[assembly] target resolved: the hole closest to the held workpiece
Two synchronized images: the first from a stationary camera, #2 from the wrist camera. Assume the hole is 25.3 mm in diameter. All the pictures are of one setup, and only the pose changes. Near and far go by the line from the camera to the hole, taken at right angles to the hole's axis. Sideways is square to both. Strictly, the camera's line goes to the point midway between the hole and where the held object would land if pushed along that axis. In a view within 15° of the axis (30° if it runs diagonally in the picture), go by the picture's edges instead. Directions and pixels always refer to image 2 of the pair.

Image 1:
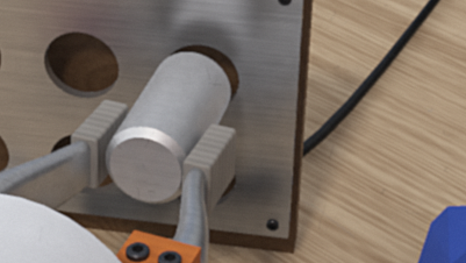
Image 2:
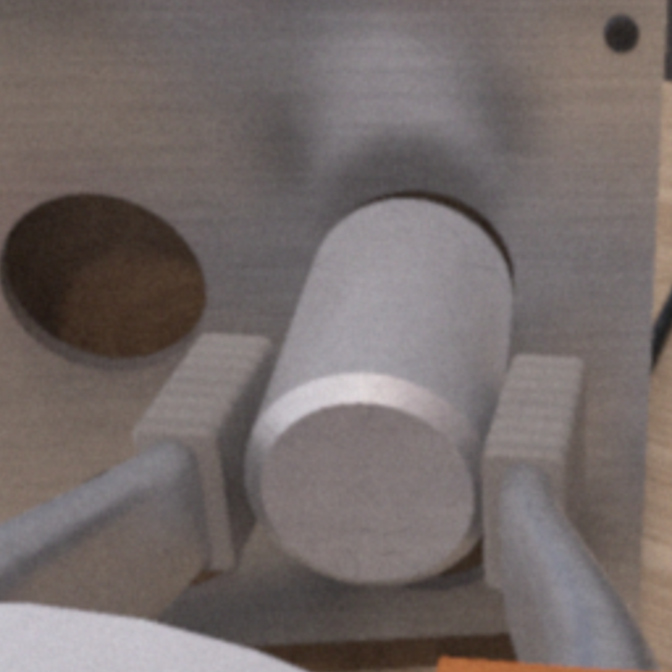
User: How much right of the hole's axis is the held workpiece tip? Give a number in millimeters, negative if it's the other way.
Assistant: -0.6
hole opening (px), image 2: [418, 280]

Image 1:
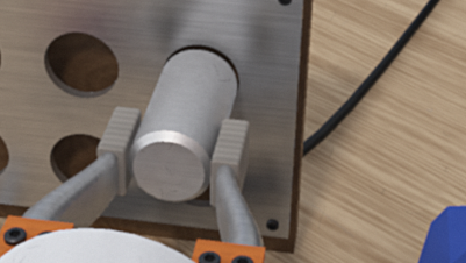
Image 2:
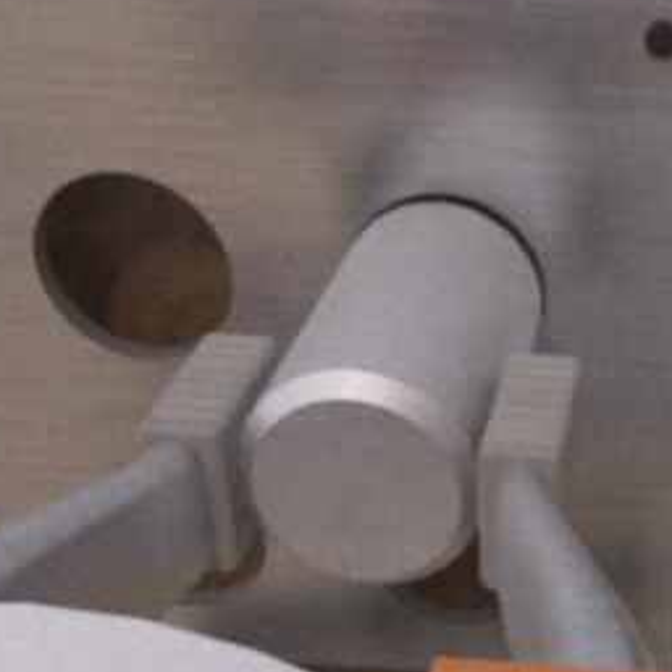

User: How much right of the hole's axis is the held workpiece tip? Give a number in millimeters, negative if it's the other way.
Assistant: 0.0
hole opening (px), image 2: [446, 289]

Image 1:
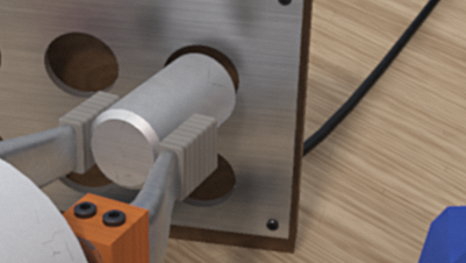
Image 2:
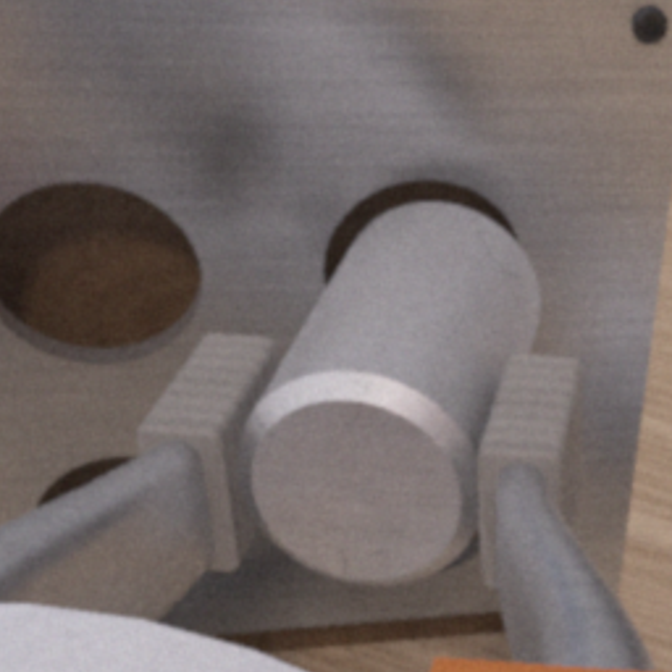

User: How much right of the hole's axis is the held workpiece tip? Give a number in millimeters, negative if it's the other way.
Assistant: 1.8
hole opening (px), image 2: [424, 270]
